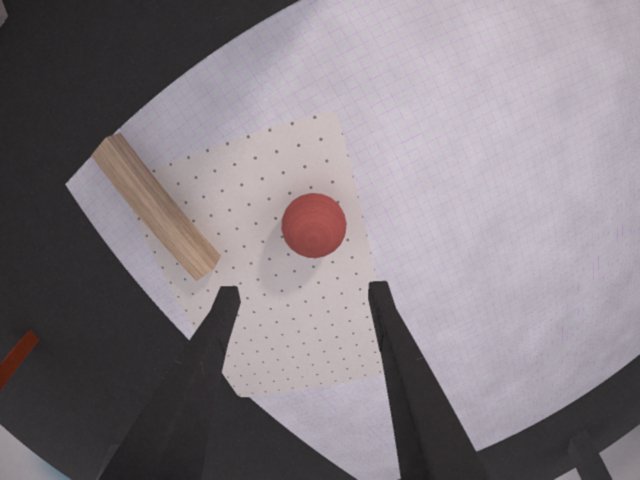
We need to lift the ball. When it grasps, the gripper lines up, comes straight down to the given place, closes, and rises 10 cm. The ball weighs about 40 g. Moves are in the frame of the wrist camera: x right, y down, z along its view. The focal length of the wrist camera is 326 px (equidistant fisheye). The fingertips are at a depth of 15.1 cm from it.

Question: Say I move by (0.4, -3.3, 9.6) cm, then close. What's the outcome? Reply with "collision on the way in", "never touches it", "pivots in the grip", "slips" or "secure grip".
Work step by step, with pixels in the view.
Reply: Open fingertips: (275, 230) and (355, 227)
Their height above the table: 2.9 cm
Way in: clear.
The fingers overlap it by 2.1 cm from their tips.
Width at the pads: 4.8 cm
Once gripped, the pads press on it about 10° from head-on.
Weight: about 40 g
Center of mass: (313, 225), 0.1 cm horizontally from the middle of where it's gripped
The pads can hold that.
Answer: secure grip

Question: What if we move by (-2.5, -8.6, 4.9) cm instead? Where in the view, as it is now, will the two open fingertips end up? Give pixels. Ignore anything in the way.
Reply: (222, 147) and (316, 140)
